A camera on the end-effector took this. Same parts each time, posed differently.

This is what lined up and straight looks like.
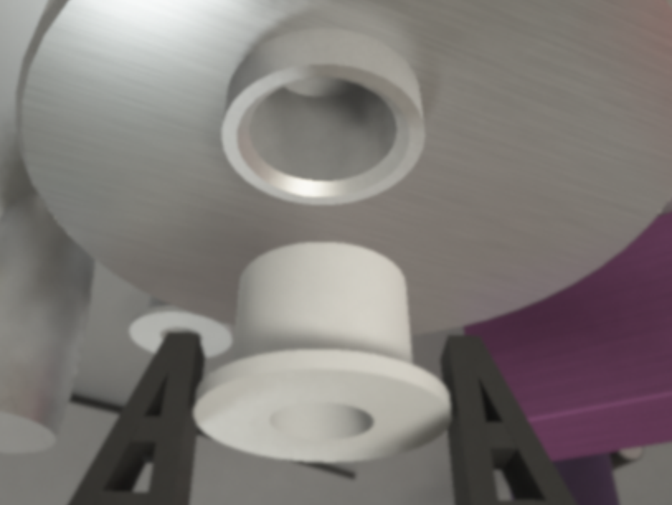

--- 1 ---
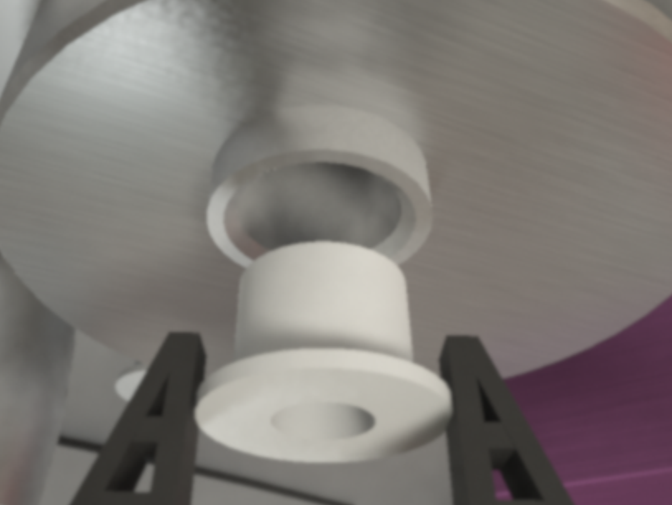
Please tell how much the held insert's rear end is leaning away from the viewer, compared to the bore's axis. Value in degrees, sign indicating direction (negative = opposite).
0

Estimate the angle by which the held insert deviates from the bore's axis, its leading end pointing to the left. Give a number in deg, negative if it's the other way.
0

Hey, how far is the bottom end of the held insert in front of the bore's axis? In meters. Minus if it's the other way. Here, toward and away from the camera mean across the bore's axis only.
-0.0005

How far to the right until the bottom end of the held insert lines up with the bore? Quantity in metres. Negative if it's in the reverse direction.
-0.0004

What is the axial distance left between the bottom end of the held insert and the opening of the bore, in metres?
0.0098

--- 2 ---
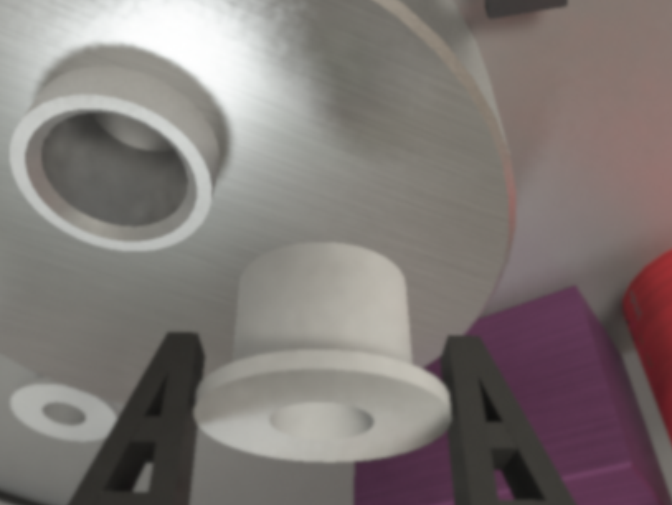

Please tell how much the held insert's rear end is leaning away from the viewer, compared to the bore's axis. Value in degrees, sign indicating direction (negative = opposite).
9

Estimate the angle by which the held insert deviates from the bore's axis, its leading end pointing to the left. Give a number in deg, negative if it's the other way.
5

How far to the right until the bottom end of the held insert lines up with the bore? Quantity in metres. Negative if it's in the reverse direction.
-0.0318

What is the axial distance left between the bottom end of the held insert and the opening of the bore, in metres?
0.0191

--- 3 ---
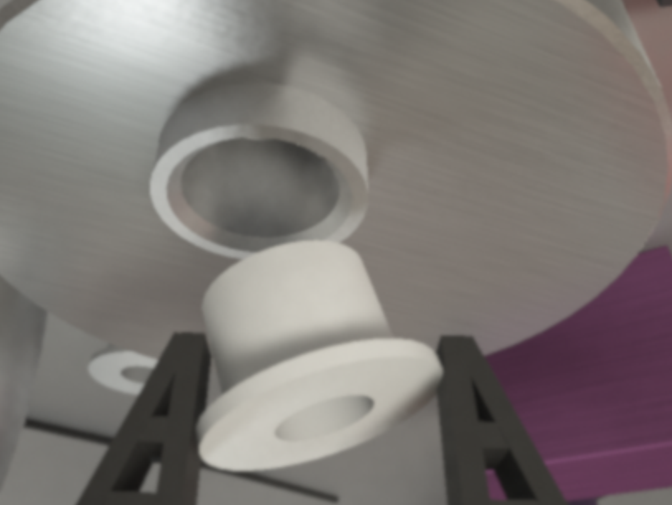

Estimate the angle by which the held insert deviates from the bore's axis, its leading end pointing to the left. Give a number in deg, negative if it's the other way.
18

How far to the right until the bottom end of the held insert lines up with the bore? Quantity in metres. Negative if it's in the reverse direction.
-0.0041

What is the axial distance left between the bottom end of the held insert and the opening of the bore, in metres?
0.0144

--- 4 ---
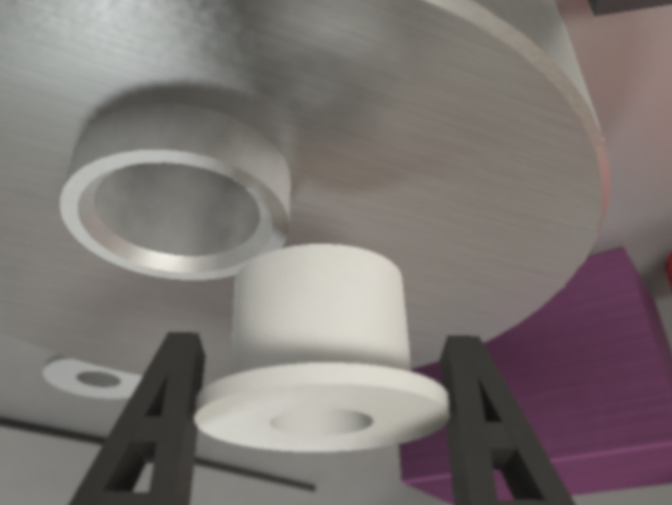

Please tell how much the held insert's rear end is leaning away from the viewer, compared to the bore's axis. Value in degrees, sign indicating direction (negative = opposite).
3

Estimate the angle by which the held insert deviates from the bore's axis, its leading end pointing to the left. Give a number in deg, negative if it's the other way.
2

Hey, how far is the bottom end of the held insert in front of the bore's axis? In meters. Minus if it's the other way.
0.0020

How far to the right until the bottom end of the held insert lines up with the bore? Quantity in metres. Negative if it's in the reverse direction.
-0.0191

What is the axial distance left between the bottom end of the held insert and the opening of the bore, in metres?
0.0092

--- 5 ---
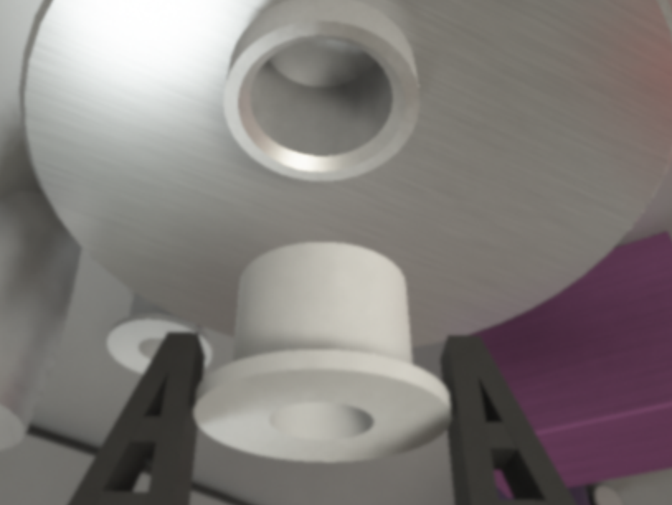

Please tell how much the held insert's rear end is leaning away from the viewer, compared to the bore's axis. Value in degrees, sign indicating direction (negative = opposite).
7

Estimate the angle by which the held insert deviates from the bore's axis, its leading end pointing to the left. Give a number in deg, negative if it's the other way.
1

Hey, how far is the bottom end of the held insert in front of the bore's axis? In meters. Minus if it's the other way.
-0.0049

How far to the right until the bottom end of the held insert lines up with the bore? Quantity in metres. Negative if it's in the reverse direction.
-0.0006

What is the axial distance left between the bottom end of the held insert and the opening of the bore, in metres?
0.0317

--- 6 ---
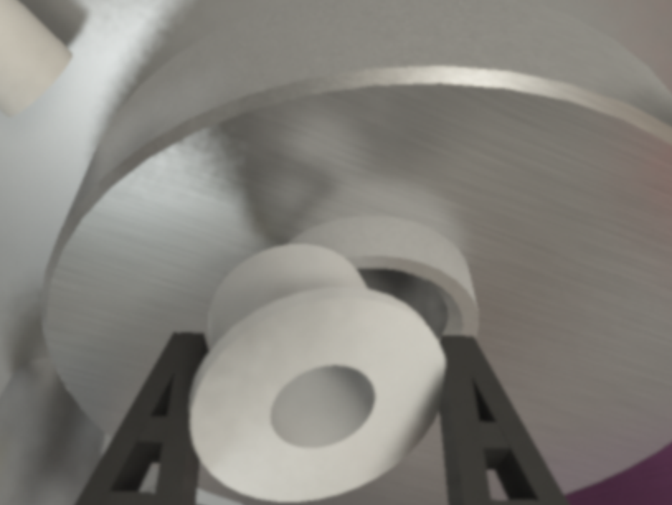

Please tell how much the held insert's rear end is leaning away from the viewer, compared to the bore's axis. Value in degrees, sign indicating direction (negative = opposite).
-14

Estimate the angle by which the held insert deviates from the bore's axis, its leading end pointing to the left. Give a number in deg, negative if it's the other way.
16

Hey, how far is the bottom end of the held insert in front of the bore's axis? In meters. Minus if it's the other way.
0.0083

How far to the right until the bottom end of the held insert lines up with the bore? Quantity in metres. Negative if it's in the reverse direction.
0.0109

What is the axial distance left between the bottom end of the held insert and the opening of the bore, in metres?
0.0038

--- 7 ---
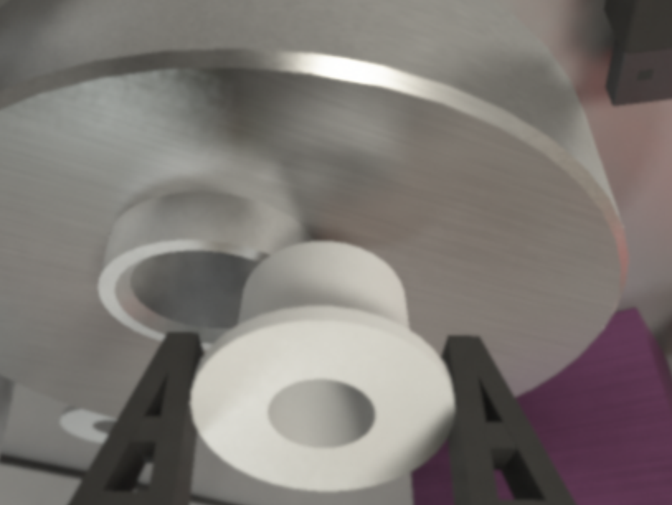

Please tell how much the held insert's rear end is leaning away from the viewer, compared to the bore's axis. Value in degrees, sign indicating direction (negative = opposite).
-17

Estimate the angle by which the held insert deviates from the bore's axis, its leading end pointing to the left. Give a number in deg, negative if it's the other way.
-2

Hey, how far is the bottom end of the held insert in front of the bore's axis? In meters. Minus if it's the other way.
0.0068

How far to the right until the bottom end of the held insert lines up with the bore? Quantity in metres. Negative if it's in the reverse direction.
-0.0154

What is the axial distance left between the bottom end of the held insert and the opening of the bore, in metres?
0.0033
